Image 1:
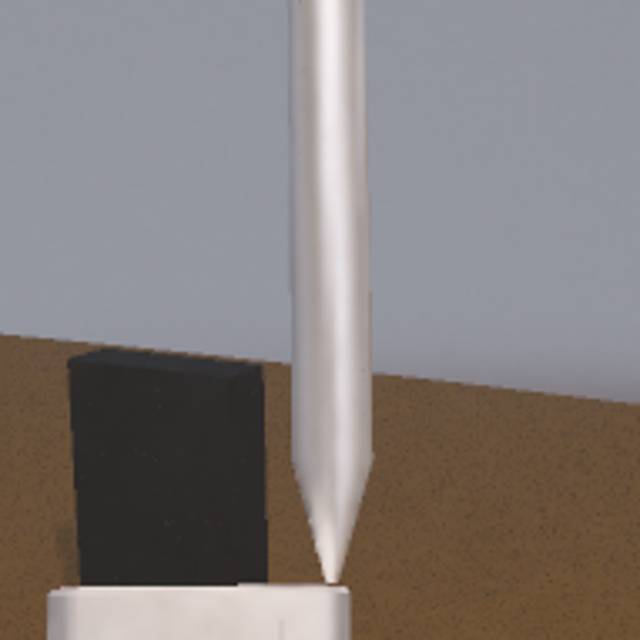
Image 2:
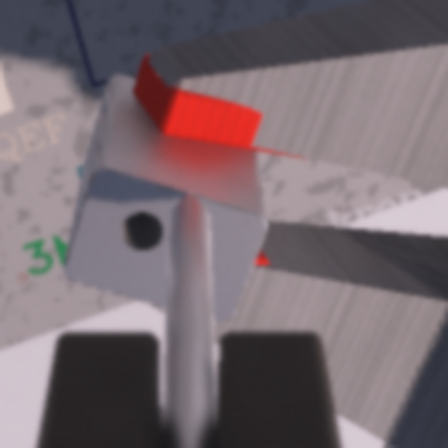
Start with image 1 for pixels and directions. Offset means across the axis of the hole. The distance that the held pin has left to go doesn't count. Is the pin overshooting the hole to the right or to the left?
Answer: right
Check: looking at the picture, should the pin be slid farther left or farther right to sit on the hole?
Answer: Farther left
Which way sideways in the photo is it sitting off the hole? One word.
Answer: right
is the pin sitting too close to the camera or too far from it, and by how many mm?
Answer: too close to the camera, 3.6 mm
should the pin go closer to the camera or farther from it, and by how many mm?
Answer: farther from the camera, 3.6 mm
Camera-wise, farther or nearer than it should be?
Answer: Nearer
